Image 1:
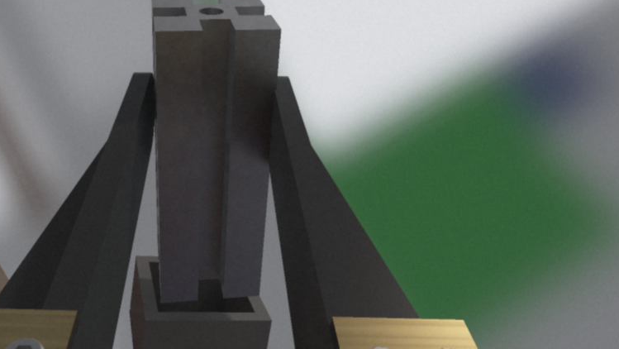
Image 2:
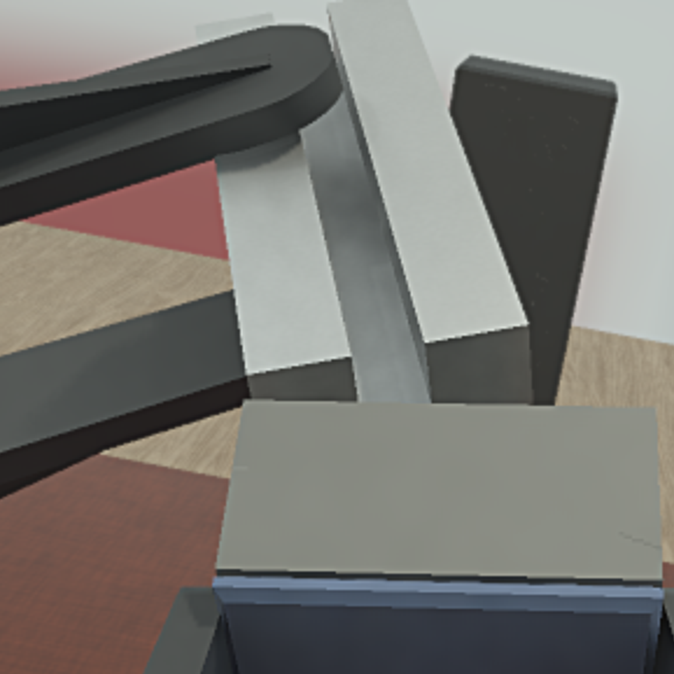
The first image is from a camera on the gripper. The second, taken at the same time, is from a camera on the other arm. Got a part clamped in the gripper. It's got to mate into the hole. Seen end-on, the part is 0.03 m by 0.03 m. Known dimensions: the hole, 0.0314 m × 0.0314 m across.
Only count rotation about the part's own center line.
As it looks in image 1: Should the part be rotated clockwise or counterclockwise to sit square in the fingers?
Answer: Clockwise
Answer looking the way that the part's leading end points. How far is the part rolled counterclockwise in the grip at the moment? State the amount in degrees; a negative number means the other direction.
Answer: 7.7
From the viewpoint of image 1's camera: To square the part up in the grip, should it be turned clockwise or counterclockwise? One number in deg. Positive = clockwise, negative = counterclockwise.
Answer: 7.7
